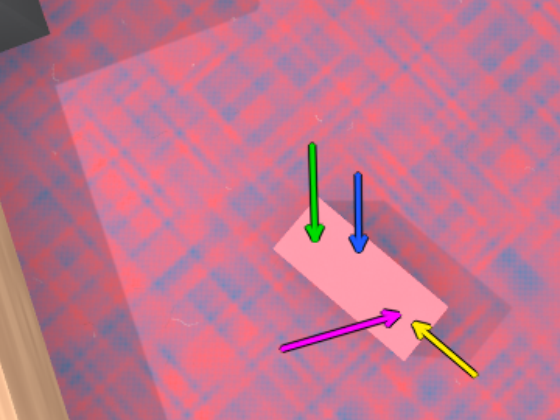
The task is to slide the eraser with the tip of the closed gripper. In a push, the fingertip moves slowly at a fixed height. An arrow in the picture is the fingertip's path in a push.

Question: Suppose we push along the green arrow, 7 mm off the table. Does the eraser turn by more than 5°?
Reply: Yes.
